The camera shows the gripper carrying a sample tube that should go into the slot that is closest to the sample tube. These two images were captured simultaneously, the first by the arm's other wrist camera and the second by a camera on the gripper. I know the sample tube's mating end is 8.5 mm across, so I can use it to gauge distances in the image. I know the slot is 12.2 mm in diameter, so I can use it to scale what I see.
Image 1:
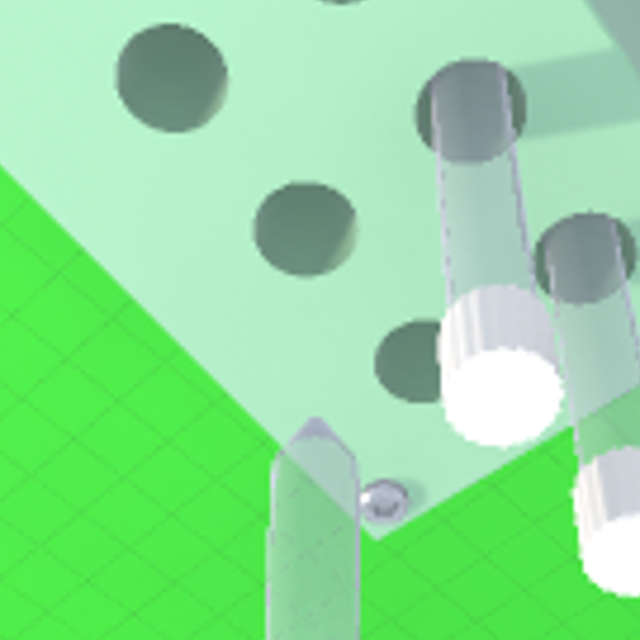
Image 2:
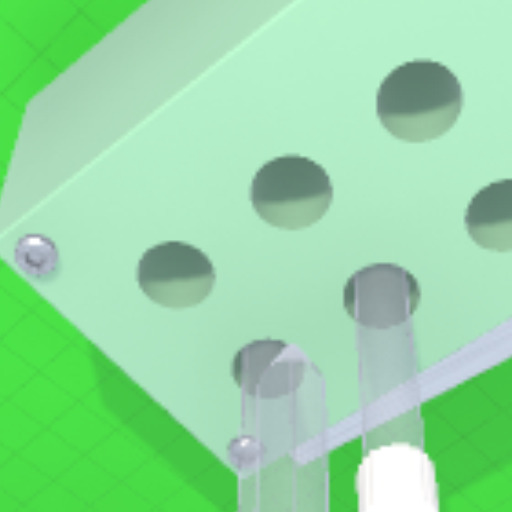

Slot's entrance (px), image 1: [306, 230]
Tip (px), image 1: [315, 425]
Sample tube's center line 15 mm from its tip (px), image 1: [314, 521]
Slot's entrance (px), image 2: [291, 193]
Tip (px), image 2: [292, 350]
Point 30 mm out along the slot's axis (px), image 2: [291, 309]
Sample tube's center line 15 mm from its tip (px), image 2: [292, 423]
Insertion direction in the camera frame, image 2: [0.00, -0.72, 0.69]
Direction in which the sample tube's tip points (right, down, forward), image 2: [0.00, -0.72, 0.70]
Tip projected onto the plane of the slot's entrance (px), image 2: [292, 201]
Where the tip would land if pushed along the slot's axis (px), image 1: [318, 229]
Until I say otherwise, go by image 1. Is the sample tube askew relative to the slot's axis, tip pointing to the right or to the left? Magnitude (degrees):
0°
